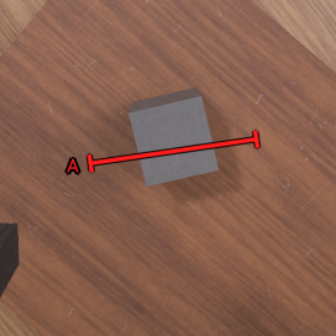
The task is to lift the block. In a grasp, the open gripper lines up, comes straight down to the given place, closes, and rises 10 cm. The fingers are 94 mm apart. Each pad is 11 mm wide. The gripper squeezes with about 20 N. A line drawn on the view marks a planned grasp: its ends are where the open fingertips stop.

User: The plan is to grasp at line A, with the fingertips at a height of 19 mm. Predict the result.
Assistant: It's held firmly, and lifts cleanly.
